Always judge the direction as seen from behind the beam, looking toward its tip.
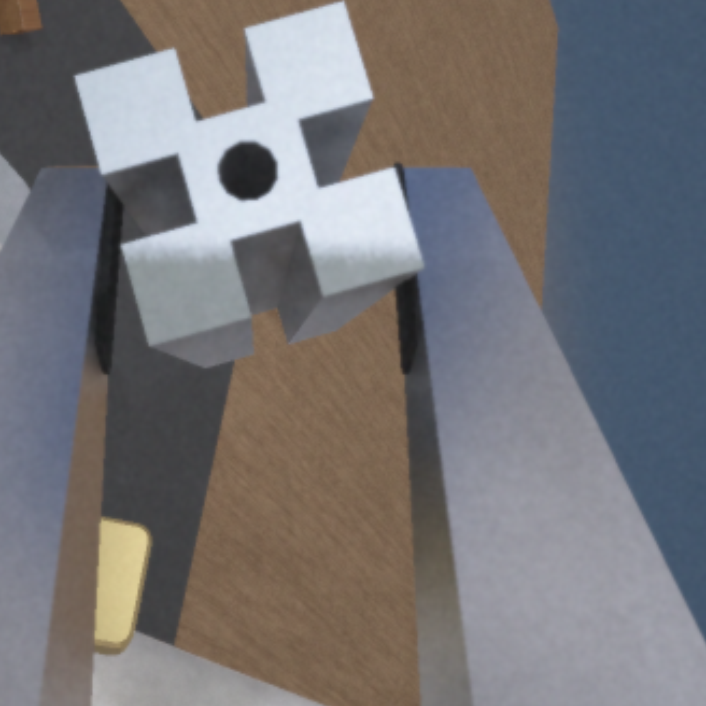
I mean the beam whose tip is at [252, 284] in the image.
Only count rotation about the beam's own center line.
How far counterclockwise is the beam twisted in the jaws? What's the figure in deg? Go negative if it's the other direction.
16.0
